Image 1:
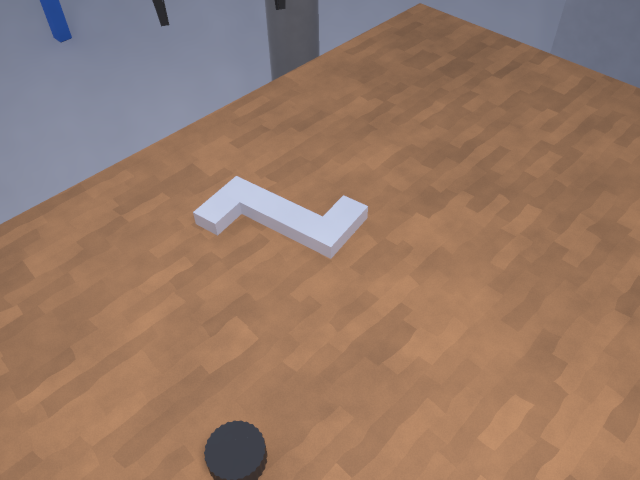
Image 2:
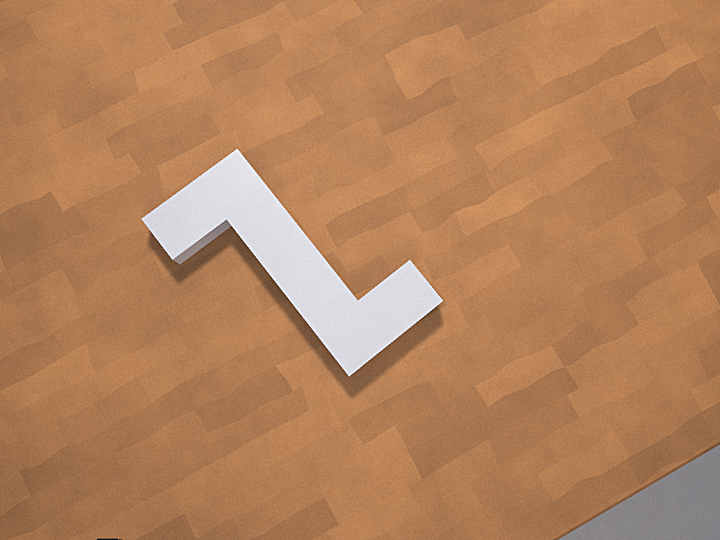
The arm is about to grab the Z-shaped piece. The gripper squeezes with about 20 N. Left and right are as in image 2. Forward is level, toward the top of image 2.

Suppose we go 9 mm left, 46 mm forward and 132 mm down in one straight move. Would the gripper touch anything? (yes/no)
no
